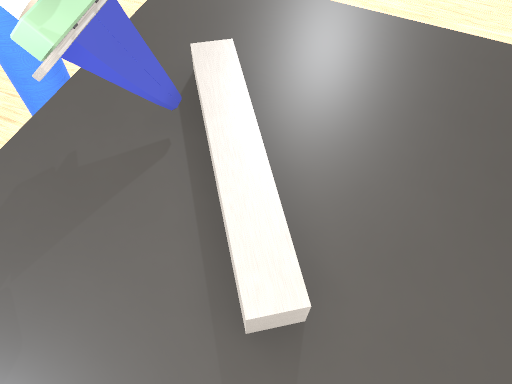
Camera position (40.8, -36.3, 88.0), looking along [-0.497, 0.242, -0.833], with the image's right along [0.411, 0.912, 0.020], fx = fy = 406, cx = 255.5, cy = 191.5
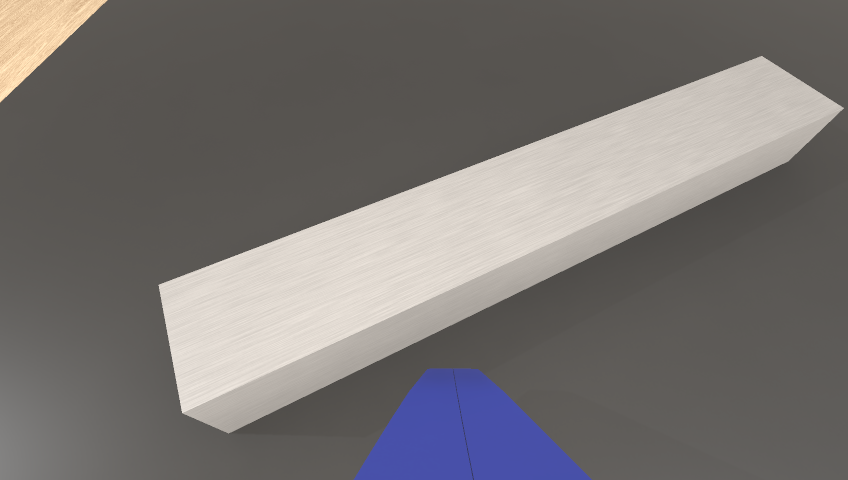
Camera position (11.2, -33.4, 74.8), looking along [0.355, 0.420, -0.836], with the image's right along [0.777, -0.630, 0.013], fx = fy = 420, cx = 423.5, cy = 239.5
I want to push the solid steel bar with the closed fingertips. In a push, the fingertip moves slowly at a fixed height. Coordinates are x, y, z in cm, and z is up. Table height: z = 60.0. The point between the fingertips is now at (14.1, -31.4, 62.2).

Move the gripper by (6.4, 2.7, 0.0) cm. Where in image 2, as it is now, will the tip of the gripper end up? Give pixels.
(532, 211)

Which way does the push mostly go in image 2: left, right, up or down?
up

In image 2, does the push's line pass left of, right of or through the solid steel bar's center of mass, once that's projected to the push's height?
Left of it

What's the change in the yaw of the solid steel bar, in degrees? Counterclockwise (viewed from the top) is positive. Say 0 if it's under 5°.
-9

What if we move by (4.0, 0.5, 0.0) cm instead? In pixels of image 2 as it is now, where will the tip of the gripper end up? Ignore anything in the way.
(531, 286)

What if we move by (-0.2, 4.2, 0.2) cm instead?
(365, 278)
